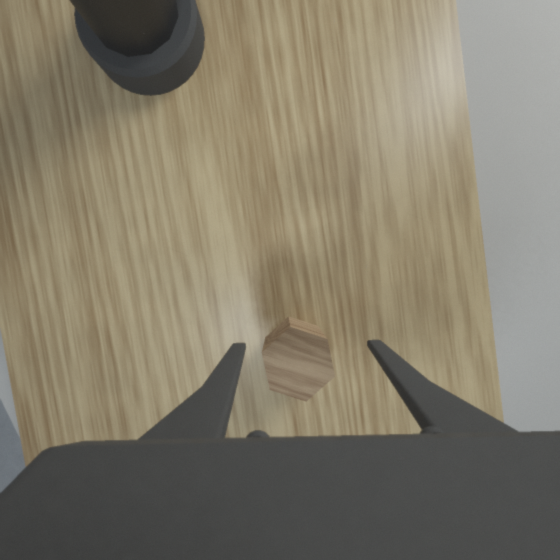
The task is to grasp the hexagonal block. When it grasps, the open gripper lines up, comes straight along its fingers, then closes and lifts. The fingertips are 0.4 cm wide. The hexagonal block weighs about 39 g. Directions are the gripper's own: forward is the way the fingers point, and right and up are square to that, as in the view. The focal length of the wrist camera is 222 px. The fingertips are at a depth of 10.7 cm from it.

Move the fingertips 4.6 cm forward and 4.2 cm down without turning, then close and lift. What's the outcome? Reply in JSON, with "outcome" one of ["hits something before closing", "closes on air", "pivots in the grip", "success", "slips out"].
{"outcome": "success"}

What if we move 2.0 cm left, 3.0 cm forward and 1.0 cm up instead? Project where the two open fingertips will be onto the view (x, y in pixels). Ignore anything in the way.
(219, 302) and (316, 300)

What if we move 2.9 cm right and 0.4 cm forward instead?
(305, 340) and (422, 337)

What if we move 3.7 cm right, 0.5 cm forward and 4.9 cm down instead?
(318, 415) and (420, 412)
